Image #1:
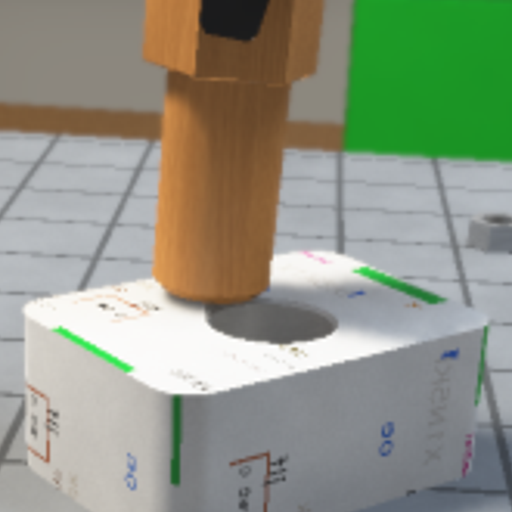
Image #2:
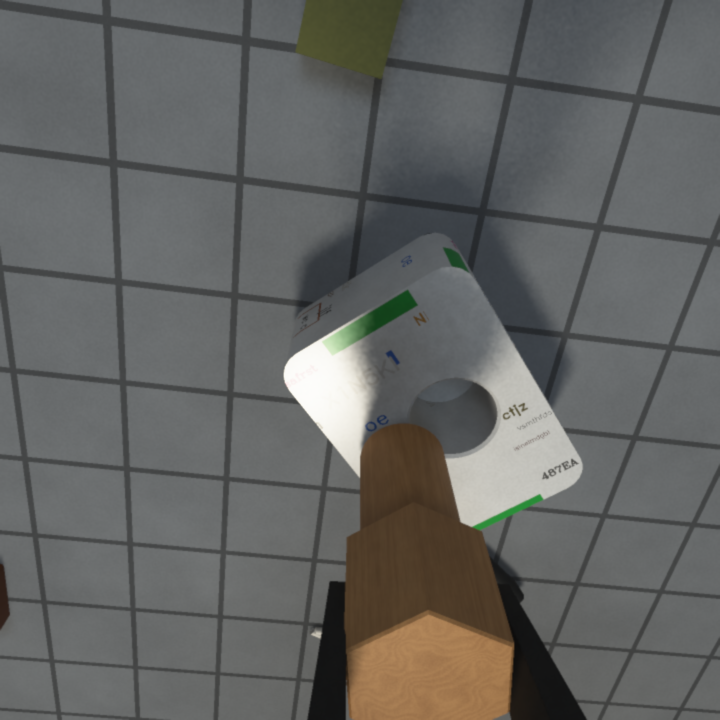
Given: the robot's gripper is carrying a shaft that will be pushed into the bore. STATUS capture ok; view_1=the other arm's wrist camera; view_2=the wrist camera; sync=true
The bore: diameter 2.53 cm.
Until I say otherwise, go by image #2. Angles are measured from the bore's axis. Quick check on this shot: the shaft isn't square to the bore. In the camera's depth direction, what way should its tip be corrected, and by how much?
Toward the camera, 3°
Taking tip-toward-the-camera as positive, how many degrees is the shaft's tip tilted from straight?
-3 degrees
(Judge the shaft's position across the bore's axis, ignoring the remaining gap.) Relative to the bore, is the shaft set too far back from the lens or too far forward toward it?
Too far back from the lens, 8.1 mm.
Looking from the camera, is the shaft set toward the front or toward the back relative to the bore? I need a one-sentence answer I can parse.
It is set toward the back.
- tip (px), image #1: (210, 287)
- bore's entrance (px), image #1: (271, 320)
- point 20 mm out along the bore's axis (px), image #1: (276, 222)
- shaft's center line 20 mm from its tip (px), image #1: (218, 192)
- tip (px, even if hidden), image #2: (401, 456)
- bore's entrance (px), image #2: (453, 419)
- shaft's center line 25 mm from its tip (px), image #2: (408, 509)
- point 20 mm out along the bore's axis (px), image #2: (465, 460)
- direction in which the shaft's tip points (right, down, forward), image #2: [0.00, -0.40, 0.92]
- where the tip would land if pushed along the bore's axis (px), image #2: (401, 453)
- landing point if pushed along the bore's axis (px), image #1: (210, 295)
